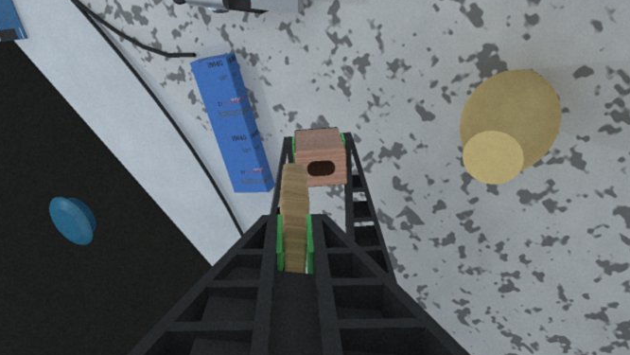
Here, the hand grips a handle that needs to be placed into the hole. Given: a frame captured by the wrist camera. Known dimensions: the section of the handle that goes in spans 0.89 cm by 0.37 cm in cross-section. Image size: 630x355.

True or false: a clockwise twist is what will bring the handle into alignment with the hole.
False

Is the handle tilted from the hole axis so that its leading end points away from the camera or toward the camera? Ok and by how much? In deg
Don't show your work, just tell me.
Away, 5.2°

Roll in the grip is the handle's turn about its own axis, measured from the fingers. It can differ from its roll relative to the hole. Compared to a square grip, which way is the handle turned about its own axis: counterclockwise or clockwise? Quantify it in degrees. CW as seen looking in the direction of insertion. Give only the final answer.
Clockwise, 6.9°

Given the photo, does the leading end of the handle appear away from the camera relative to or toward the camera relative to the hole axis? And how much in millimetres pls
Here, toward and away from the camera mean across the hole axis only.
Toward, 6.8 mm
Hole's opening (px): [321, 168]
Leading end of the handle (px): [294, 166]
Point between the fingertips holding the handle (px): [294, 237]
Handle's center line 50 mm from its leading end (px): [294, 201]
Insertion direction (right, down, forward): [-0.01, -0.40, 0.91]
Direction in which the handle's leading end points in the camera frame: [-0.01, -0.32, 0.95]
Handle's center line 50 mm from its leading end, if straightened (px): [295, 215]
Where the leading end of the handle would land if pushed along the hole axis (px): [294, 155]
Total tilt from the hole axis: 5.2°
